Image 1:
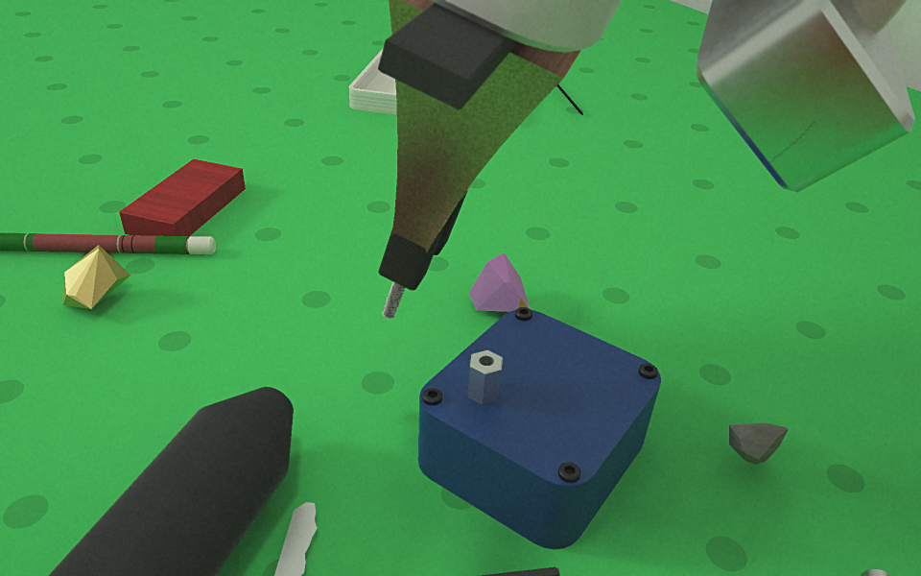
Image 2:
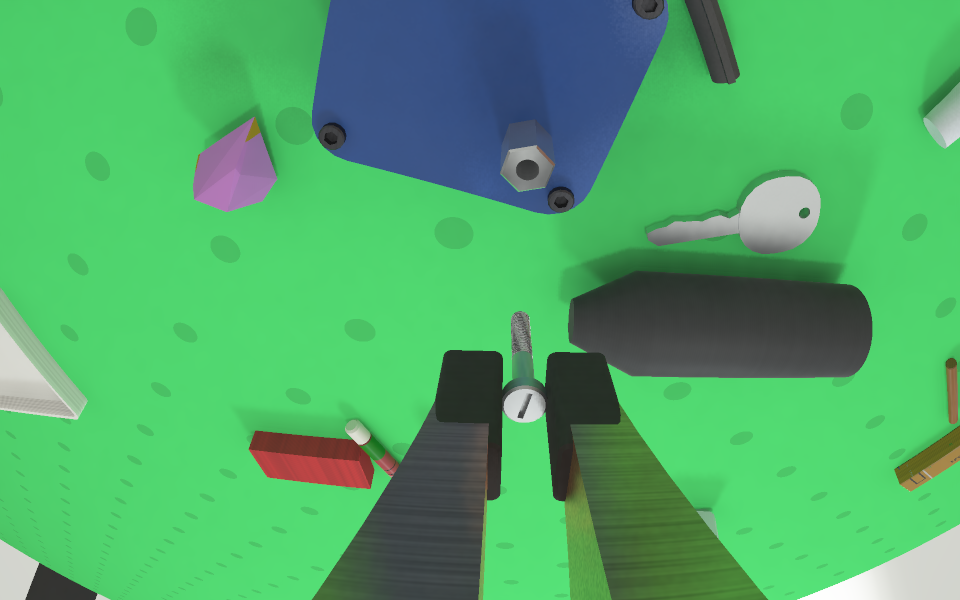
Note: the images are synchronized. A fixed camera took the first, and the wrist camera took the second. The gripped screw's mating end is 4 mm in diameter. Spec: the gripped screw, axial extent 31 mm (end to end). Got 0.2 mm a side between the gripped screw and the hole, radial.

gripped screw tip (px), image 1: (388, 314)
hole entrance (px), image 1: (486, 360)
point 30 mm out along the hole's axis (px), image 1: (494, 276)
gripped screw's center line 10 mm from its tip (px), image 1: (397, 290)
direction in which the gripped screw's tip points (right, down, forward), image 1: [-0.32, 0.69, 0.65]
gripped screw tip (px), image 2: (520, 318)
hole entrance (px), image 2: (527, 170)
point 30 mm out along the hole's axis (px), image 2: (529, 270)
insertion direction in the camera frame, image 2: [0.06, -0.67, 0.74]
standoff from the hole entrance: 8 mm
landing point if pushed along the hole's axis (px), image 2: (520, 293)
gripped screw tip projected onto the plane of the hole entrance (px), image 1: (388, 335)
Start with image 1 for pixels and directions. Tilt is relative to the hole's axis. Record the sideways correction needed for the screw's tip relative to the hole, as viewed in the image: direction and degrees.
Right, 15.3°
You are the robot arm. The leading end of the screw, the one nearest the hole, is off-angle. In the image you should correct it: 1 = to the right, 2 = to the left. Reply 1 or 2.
1
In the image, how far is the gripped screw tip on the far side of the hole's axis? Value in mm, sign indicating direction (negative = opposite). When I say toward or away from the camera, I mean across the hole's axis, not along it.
+10
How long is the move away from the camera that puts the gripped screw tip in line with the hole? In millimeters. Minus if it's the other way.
-10
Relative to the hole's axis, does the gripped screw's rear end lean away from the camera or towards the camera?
towards
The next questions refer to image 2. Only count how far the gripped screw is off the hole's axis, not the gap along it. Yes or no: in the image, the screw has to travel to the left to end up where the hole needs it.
No
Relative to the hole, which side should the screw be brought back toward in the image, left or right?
Right
